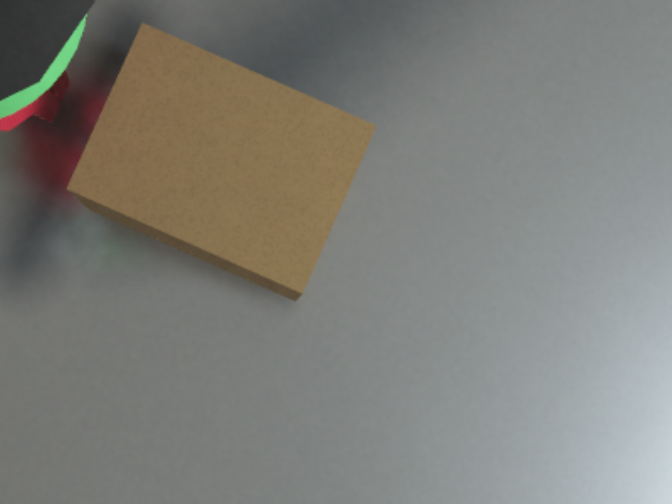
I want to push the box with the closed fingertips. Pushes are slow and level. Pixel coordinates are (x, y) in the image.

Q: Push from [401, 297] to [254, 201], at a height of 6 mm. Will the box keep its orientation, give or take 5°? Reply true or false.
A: true
